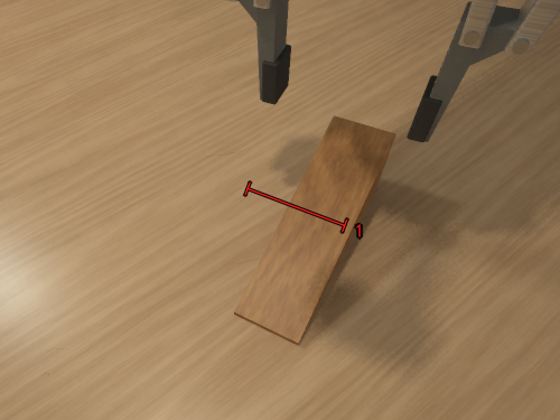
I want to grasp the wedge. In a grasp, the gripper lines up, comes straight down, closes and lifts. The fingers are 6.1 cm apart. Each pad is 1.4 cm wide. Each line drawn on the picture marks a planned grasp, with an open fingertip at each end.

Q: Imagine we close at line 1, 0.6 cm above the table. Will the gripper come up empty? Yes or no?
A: Yes
